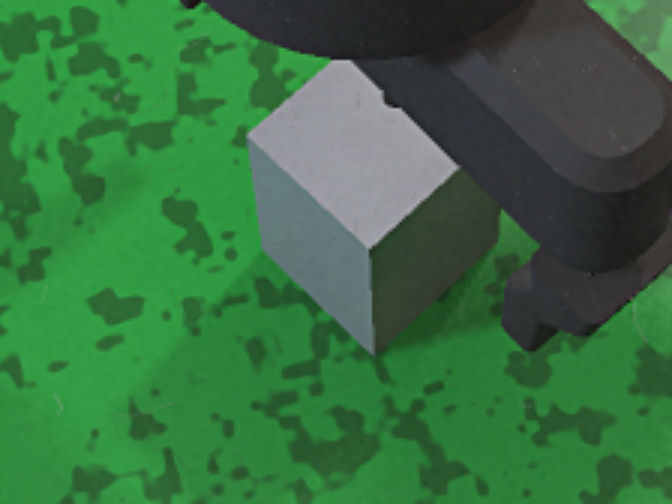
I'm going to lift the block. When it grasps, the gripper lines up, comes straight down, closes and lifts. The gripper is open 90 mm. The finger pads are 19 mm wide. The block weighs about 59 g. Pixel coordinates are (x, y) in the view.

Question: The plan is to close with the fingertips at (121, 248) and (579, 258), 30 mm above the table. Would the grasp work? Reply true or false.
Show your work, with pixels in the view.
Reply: Way in: clear.
The fingers overlap it by 24 mm from their tips.
They meet a corner or a slope.
That's too steep for friction to hold.
Answer: false
